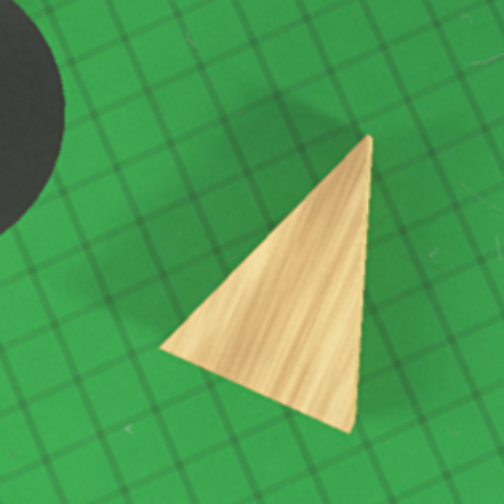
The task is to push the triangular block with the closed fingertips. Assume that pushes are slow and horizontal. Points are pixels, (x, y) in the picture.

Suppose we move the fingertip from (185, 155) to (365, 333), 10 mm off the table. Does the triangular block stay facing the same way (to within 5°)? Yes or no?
No
